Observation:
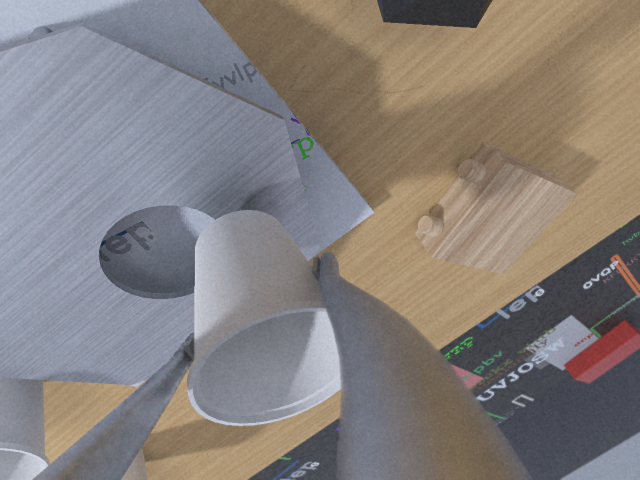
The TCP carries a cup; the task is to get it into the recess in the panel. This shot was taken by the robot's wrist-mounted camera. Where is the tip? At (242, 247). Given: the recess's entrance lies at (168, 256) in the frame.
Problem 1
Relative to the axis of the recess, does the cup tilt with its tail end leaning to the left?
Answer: no
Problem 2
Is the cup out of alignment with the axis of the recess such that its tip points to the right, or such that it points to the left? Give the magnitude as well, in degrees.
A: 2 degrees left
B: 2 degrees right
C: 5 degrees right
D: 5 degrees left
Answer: A
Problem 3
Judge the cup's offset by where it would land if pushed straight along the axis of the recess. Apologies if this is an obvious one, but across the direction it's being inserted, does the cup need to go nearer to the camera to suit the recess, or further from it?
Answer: further
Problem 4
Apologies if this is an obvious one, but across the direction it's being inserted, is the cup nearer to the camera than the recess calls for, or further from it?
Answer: nearer
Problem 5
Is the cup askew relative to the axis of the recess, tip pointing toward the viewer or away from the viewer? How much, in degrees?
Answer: 1 degree away
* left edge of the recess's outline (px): (101, 267)
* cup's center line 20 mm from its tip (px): (257, 295)
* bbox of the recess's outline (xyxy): [98, 205, 230, 299]
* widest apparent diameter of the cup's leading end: 93 px
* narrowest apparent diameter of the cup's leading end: 68 px
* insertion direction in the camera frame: [-0.30, -0.64, 0.71]
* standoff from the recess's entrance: 8.7 mm
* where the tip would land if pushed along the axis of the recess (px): (237, 229)
